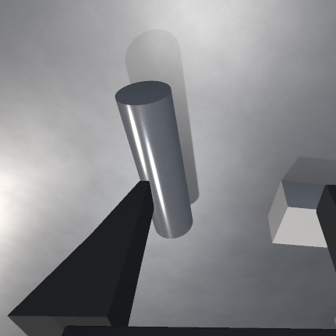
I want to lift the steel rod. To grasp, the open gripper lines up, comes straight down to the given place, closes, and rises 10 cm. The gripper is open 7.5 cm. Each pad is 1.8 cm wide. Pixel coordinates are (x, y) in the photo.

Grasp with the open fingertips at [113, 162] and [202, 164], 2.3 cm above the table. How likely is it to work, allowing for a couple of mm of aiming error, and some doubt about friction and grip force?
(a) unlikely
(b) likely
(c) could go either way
c
